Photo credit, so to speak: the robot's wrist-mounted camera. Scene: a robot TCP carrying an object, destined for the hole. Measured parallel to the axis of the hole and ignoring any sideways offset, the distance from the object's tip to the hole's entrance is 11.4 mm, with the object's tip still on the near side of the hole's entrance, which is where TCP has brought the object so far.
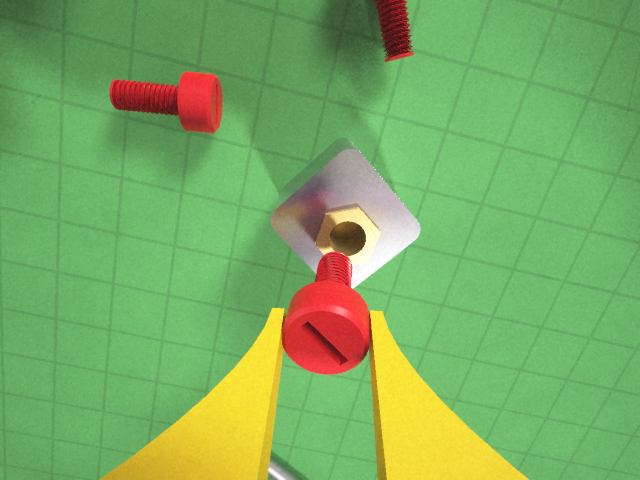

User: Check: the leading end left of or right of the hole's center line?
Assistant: left

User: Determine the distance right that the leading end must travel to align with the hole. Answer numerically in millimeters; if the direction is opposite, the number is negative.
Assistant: 5.6

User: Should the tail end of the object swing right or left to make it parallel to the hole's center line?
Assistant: right

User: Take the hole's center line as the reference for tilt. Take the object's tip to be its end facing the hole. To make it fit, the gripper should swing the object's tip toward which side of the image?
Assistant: Left

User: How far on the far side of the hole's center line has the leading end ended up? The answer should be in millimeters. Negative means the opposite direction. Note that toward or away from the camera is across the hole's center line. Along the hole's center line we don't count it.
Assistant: 5.0

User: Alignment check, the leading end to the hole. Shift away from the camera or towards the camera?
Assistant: towards

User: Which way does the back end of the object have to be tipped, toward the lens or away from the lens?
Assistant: Toward the lens

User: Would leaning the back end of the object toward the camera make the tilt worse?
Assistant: No

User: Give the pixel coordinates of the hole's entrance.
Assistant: [347, 238]

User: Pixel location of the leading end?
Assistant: [335, 265]

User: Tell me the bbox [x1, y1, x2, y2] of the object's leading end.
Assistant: [318, 251, 352, 280]

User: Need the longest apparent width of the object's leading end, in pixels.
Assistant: 33 px

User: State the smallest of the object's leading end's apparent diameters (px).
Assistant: 29 px

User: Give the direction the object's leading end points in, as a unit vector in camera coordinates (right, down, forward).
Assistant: [0.10, -0.44, 0.89]

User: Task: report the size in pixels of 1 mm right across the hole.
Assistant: 2.7

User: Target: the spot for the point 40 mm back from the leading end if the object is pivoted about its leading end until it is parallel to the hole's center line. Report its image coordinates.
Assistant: [341, 329]

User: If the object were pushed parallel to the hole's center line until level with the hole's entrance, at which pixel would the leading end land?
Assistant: [334, 253]

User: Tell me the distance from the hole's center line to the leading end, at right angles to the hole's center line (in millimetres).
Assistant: 7.6 mm
